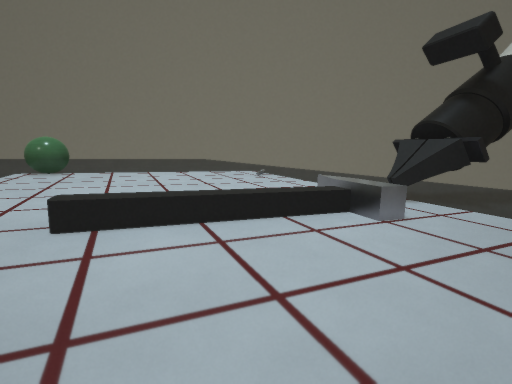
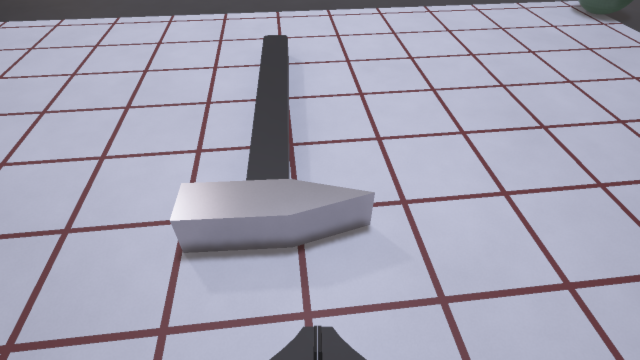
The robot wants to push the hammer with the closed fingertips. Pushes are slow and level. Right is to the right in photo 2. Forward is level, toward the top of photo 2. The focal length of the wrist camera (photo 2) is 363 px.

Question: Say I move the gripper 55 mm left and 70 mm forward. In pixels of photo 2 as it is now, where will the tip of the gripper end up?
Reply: [203, 196]

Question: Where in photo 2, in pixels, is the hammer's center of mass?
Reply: [262, 195]

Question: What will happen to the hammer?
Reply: It slides, and turns clockwise by about 25° (seen from above).
